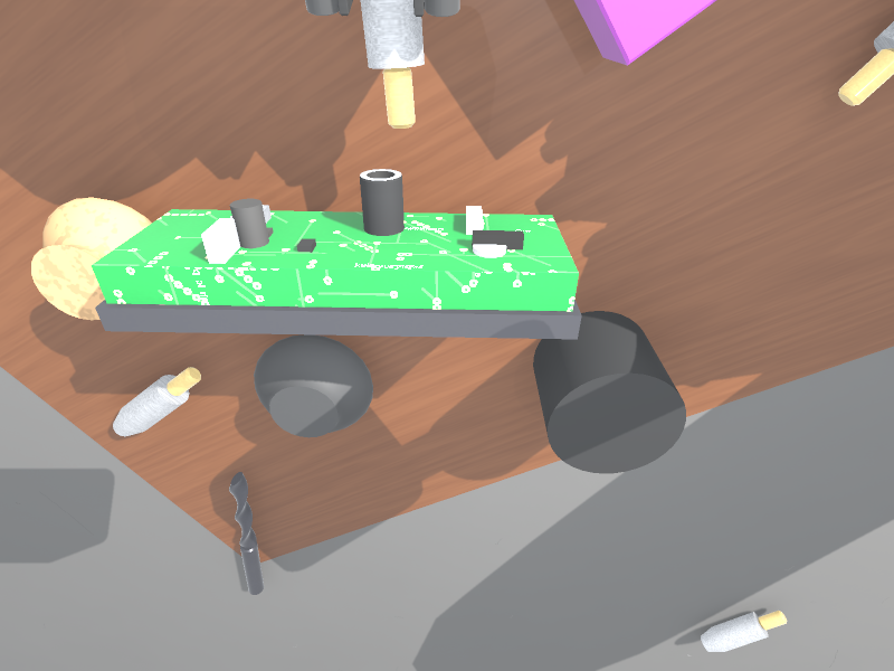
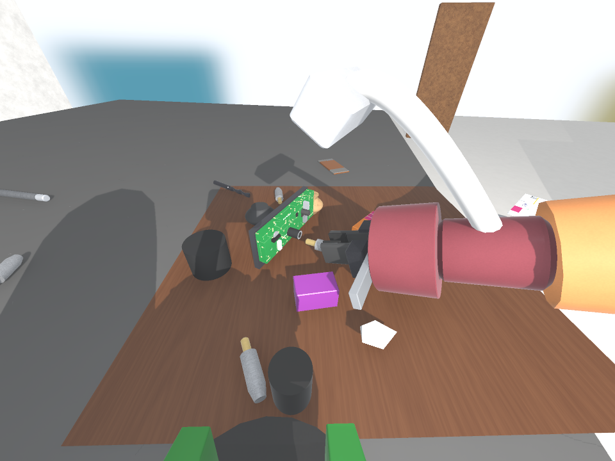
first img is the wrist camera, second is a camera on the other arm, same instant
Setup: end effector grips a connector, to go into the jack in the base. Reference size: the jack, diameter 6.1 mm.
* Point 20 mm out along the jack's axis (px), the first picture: (374, 68)
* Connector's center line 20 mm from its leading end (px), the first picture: (391, 9)
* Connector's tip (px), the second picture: (306, 240)
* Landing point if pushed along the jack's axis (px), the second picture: (297, 237)
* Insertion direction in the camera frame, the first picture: [-0.01, 0.84, 0.55]
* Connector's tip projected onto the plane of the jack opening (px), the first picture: (404, 174)
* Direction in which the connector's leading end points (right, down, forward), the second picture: [-0.91, -0.26, 0.33]

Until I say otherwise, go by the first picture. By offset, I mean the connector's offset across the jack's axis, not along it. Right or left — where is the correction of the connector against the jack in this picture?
Left

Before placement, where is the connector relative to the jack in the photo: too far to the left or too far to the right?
It's too far to the right.
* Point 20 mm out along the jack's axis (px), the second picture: (318, 241)

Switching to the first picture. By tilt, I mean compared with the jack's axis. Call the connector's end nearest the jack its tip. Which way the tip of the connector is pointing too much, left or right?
It points too much to the right.
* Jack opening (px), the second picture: (299, 234)
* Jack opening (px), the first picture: (380, 174)
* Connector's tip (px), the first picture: (402, 126)
